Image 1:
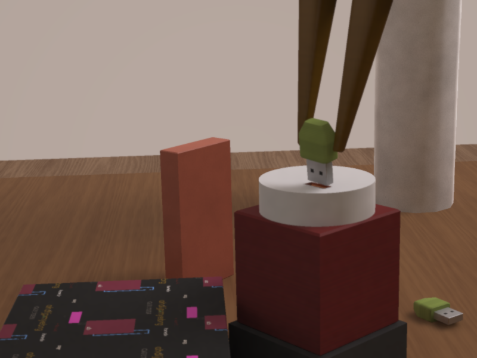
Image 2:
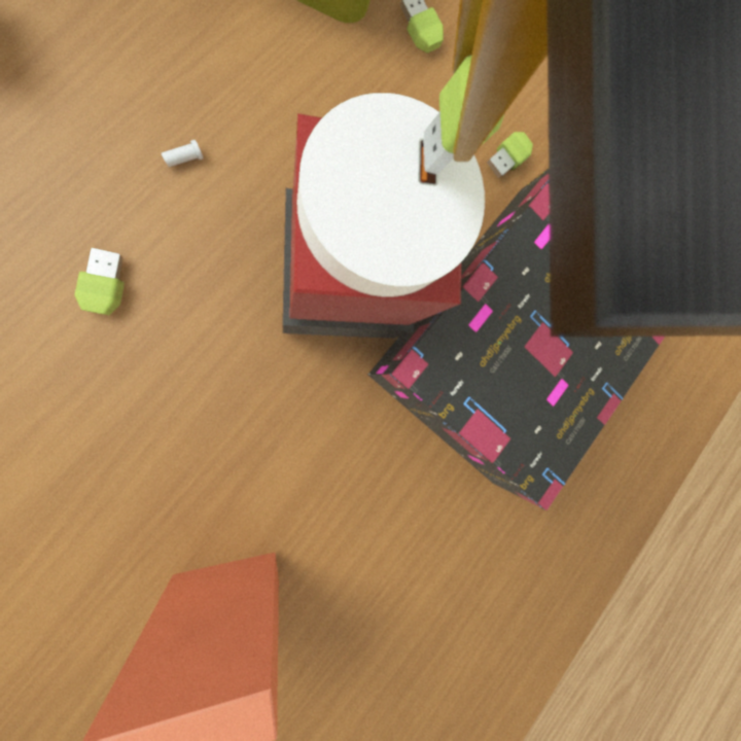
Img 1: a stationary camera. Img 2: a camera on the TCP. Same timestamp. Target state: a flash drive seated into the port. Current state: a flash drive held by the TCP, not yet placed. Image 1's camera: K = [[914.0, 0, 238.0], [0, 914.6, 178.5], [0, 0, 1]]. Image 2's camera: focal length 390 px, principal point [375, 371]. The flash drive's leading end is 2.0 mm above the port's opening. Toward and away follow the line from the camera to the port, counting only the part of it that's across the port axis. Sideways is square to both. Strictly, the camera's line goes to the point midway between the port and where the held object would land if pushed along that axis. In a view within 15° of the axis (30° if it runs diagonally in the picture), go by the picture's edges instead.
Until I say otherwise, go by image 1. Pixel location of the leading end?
[320, 181]
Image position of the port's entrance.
[317, 185]
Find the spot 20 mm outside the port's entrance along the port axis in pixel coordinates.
[317, 142]
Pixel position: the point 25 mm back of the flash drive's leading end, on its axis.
[317, 130]
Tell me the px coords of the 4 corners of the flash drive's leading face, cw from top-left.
[307, 180], [314, 176], [333, 182], [327, 186]
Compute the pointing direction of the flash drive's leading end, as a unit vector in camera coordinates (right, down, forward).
[0.10, 0.91, 0.41]
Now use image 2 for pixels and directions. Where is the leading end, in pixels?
[430, 153]
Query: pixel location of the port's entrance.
[428, 162]
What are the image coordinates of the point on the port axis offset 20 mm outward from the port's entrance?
[458, 118]
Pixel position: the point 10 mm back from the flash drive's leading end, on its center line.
[450, 130]
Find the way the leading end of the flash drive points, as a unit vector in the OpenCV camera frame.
[-0.40, 0.09, 0.91]
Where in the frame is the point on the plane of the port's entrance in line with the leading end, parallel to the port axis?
[427, 157]
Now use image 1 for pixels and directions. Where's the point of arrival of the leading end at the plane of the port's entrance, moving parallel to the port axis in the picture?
[320, 185]
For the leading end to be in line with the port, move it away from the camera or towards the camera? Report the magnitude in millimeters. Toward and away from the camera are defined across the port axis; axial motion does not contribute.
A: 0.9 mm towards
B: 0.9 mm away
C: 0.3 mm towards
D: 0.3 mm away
B
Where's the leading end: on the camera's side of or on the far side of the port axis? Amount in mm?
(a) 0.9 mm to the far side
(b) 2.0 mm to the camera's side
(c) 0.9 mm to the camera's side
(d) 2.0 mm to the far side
c
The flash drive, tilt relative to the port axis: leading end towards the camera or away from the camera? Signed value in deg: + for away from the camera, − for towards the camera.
10
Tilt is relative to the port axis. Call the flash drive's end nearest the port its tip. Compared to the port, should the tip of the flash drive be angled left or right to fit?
Left.
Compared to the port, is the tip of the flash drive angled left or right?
Right.
